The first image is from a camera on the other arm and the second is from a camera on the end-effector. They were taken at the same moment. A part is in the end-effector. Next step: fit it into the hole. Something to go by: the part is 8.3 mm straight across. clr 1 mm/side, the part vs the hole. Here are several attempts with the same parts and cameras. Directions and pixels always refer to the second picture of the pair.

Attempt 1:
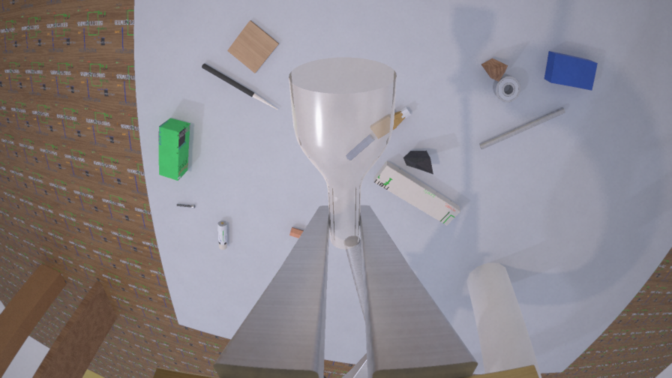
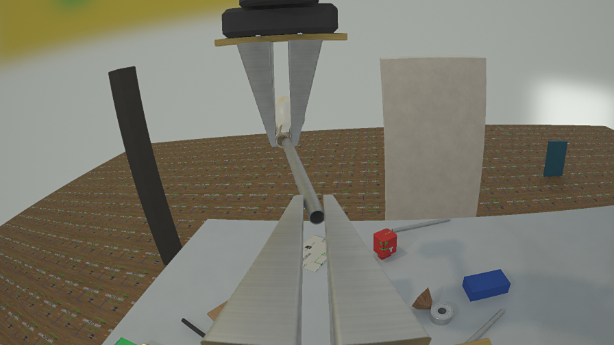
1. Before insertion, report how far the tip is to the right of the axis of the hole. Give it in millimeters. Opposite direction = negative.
4

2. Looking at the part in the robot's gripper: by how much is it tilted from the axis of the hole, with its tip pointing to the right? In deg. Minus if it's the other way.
-9

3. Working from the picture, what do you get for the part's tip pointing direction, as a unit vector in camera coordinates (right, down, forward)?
[-0.18, -0.36, 0.91]

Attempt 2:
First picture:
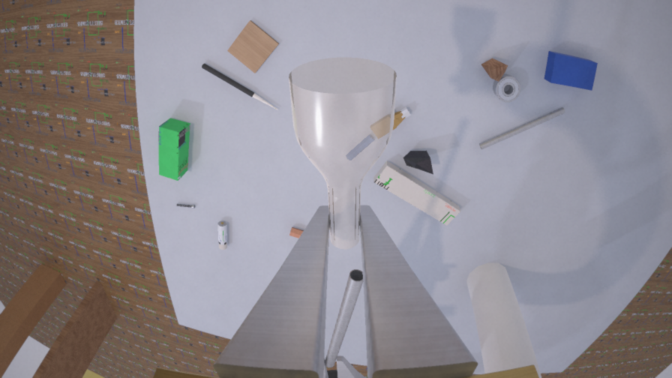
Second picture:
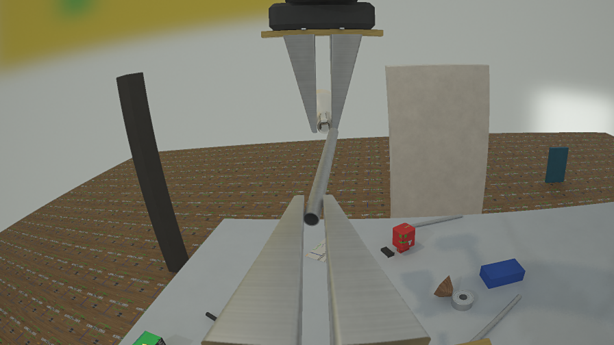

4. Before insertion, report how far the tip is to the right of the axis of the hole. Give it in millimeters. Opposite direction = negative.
7

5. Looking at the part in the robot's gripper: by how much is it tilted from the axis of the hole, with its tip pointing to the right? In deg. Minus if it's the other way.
9

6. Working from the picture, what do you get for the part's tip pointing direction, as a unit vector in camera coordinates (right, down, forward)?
[0.16, -0.44, 0.88]

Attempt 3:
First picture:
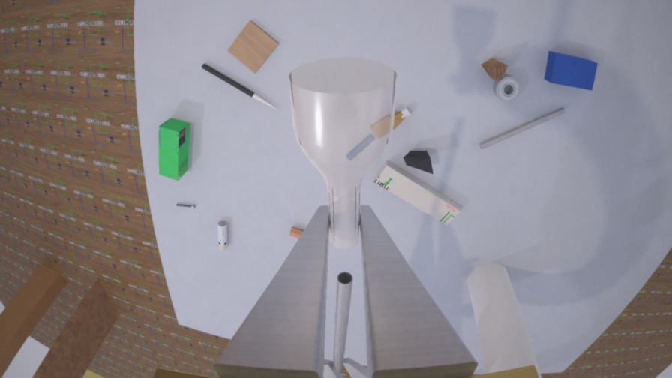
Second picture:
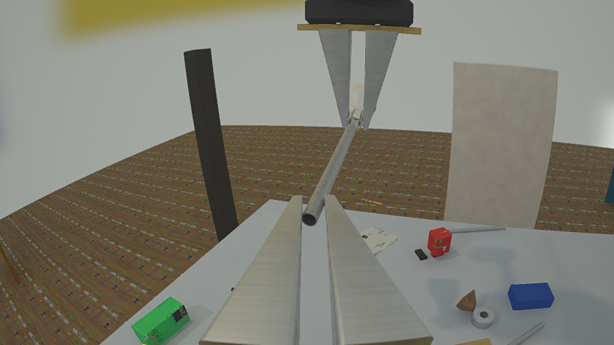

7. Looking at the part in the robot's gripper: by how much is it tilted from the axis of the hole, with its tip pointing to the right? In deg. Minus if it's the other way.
3

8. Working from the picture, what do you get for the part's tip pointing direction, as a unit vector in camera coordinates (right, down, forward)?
[0.29, -0.47, 0.84]

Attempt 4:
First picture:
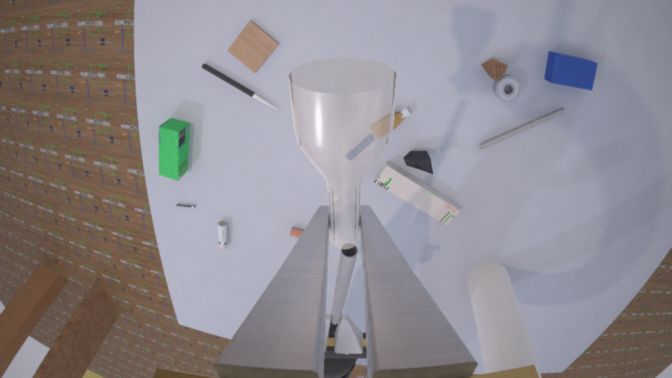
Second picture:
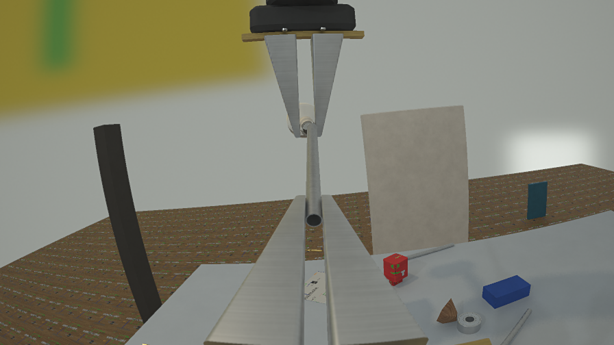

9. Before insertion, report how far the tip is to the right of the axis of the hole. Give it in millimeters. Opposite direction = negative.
2

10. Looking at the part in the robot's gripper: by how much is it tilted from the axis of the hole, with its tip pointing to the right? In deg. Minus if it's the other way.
4

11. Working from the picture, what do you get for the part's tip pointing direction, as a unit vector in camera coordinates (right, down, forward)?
[0.01, -0.48, 0.88]
